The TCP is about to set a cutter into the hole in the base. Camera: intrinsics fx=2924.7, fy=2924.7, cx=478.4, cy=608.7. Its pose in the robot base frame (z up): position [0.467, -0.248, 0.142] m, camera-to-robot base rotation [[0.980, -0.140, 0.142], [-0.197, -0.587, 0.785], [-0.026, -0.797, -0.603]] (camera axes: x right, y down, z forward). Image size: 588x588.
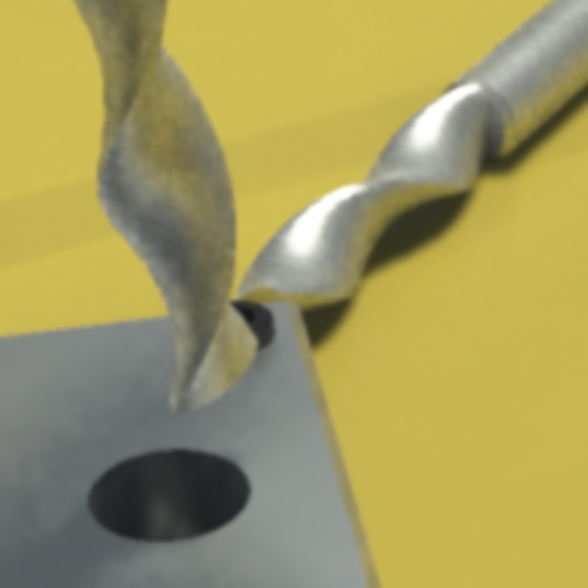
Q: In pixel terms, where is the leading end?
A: (213, 373)

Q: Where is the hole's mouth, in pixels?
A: (169, 494)

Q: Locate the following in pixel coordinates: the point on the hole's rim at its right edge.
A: (250, 486)

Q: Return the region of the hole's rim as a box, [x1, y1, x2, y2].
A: [87, 449, 251, 542]

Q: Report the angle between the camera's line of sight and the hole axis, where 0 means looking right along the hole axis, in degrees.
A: 56

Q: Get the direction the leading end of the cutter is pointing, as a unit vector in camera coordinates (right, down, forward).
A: [0.13, 0.67, 0.73]

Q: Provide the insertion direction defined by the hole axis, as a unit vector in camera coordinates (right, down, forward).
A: [0.03, 0.80, 0.60]

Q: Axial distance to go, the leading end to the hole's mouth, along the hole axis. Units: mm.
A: 8.5 mm

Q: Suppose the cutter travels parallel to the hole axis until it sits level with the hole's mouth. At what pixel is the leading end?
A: (222, 469)

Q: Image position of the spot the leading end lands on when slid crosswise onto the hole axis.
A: (158, 397)

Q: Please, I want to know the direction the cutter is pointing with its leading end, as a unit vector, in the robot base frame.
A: [0.13, 0.16, -0.98]

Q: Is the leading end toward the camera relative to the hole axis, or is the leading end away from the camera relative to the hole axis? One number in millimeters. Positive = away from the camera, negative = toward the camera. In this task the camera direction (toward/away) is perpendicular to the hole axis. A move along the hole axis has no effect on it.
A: 2.6

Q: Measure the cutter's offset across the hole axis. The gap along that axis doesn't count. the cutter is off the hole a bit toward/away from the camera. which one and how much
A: away, 2.6 mm

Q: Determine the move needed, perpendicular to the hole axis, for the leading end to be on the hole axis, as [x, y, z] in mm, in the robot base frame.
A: [-4.3, -2.3, 0.0]

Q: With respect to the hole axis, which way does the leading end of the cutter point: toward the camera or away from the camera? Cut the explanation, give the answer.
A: Away

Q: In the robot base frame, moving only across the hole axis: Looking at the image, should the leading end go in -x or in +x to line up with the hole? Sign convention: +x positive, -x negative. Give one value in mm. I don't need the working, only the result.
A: -4.3

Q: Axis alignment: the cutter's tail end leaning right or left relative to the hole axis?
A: Left

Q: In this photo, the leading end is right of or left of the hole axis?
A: Right

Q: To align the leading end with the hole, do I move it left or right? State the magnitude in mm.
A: 4.1 mm left
